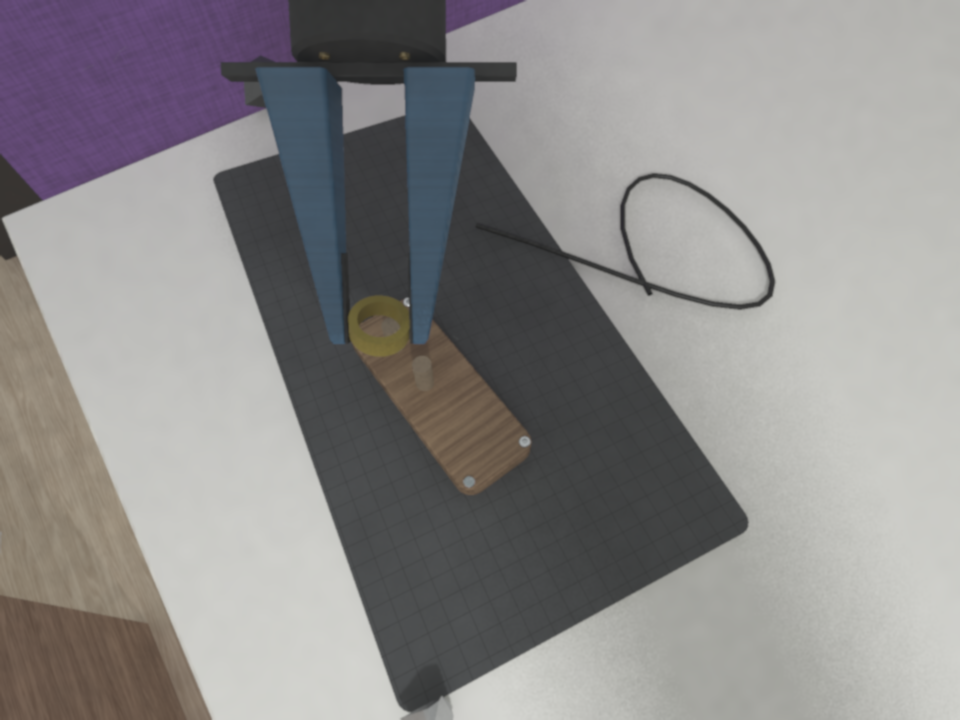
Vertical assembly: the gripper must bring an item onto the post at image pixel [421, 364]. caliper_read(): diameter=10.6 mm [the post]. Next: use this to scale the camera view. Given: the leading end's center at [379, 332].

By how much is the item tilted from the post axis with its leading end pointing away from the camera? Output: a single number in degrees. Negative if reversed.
-2.6
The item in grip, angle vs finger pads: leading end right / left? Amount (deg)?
left, 8.9 deg
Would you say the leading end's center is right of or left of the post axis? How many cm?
left, 1.72 cm
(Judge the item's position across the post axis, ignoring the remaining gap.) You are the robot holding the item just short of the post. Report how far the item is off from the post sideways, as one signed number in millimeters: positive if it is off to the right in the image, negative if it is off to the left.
-17.2 mm
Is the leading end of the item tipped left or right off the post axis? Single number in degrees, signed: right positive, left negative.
-9.8
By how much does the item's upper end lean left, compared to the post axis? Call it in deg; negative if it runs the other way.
-9.8
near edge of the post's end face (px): [423, 372]
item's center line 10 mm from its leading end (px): [380, 319]
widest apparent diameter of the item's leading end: 61 px
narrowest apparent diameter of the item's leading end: 48 px
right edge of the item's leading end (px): [409, 328]
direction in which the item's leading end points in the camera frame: [-0.16, 0.56, 0.82]
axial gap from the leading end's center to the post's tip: 3.68 cm
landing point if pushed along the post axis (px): [390, 367]
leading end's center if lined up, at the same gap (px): [414, 328]
